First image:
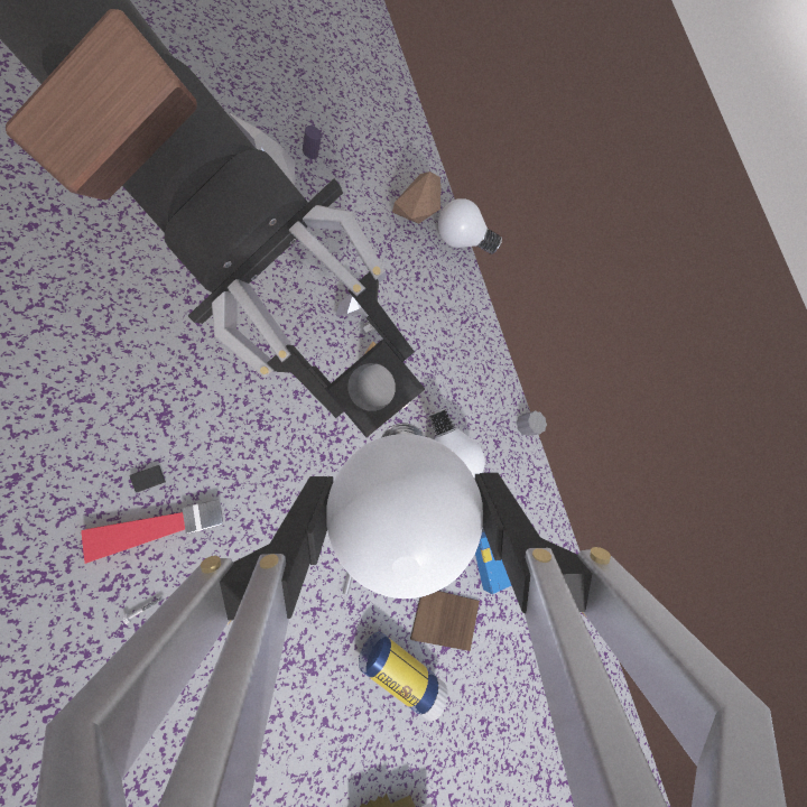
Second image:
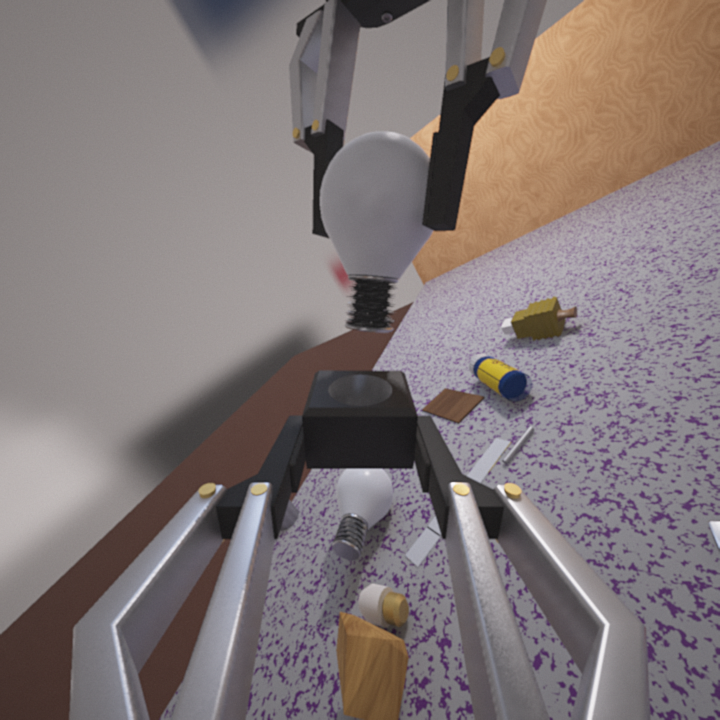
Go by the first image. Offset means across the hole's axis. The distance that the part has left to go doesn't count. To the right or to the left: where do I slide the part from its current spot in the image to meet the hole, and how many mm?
To the left, 19.1 mm
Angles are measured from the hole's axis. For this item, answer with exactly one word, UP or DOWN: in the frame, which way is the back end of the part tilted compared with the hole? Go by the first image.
DOWN
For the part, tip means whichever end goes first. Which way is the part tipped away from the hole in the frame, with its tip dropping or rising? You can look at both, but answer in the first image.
rising
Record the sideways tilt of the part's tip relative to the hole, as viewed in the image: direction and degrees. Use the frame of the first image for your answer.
Left, 3.8°
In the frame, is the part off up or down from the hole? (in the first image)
down
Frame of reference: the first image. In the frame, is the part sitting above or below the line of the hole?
Below
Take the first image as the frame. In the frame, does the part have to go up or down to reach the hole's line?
It has to go up in the frame.
